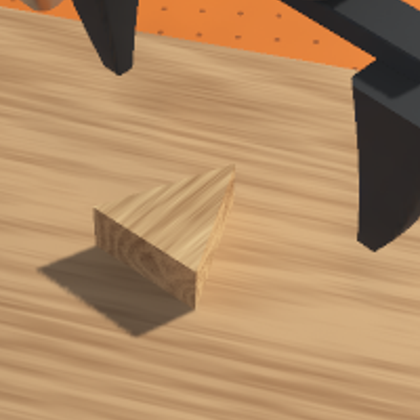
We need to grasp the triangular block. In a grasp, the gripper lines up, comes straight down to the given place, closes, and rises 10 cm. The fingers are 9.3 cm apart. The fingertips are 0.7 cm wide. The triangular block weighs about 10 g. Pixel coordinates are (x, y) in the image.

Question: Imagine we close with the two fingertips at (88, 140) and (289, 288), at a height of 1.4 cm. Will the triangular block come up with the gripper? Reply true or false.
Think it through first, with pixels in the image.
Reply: Way in: clear.
The fingers overlap it by 0.4 cm from their tips.
Width at the pads: 2.6 cm
Once gripped, the pads press on it about 25° from head-on.
Weight: about 10 g
Center of mass: (175, 232), 0.5 cm horizontally from the middle of where it's gripped
The pads can hold that.
Answer: true
